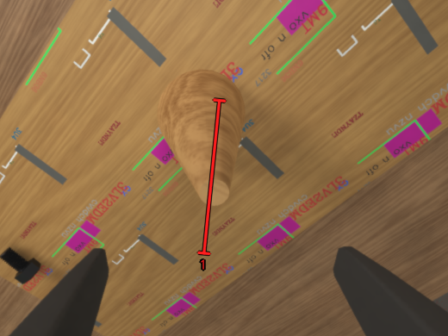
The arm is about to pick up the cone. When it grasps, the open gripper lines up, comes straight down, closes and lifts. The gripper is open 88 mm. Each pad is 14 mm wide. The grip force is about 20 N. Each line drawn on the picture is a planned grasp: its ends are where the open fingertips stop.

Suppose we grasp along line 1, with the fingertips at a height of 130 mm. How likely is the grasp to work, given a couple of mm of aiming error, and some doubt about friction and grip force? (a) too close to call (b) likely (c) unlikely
b
